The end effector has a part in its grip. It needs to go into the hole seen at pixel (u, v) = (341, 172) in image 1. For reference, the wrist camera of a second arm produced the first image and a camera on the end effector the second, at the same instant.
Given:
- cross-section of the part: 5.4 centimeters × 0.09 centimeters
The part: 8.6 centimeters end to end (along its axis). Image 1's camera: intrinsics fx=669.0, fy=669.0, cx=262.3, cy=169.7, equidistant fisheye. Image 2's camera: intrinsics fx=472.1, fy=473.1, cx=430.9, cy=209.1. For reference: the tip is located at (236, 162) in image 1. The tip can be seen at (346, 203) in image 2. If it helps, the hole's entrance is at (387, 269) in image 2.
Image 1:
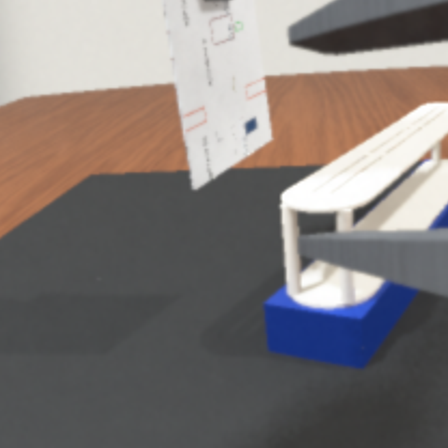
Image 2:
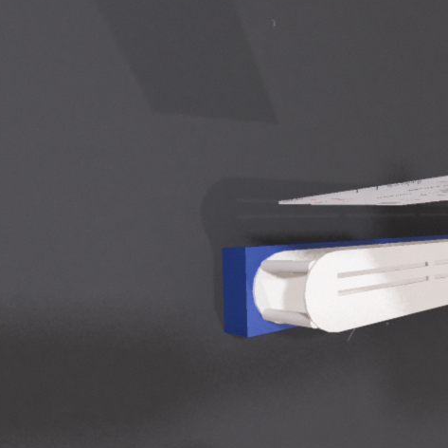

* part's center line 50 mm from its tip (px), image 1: (215, 23)
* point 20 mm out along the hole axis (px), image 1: (339, 120)
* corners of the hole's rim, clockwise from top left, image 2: (337, 273), (427, 261), (427, 266), (337, 278)
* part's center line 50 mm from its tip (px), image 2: (444, 191)
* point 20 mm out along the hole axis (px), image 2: (422, 270)
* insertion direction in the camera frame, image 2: [-0.77, 0.06, 0.63]
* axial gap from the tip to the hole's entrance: 10 mm
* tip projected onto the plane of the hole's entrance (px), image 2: (328, 205)
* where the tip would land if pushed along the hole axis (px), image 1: (238, 189)
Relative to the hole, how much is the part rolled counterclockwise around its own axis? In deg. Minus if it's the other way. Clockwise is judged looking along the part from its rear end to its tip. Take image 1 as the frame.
0
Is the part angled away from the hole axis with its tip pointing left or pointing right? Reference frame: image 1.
right
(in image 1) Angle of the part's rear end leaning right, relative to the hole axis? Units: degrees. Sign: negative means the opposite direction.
-3
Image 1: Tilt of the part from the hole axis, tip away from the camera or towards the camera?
away
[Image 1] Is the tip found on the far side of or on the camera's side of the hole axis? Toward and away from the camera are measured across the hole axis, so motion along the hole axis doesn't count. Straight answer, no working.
camera's side
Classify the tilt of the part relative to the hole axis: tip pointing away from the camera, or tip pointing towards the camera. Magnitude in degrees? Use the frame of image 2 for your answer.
away, 5 deg
